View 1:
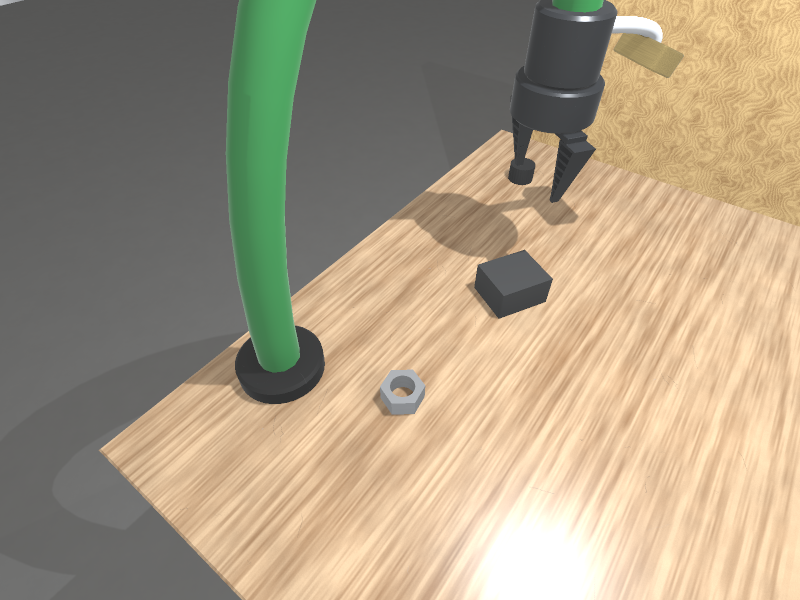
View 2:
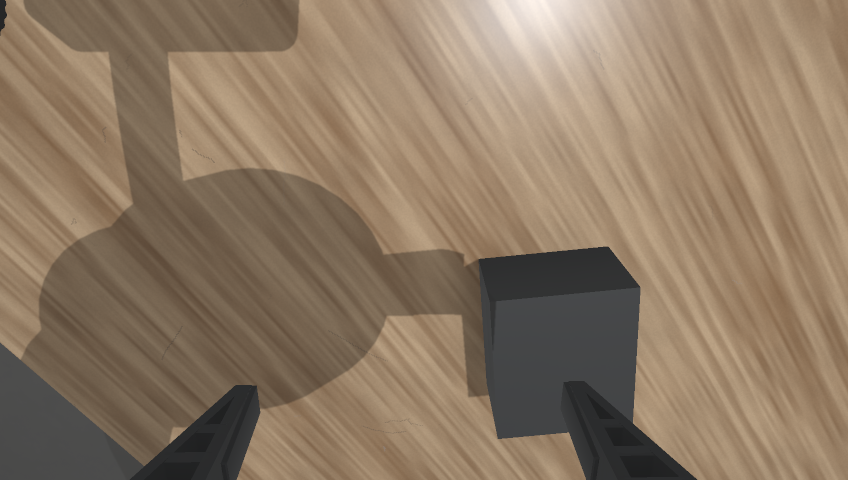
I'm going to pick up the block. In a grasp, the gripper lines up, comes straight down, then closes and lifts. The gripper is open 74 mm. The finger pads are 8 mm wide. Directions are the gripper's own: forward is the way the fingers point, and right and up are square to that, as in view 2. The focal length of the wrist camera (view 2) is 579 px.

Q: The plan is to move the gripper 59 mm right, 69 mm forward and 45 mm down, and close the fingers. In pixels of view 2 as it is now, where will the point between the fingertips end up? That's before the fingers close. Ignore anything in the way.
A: (564, 376)

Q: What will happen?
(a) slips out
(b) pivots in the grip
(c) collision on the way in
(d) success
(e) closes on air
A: e
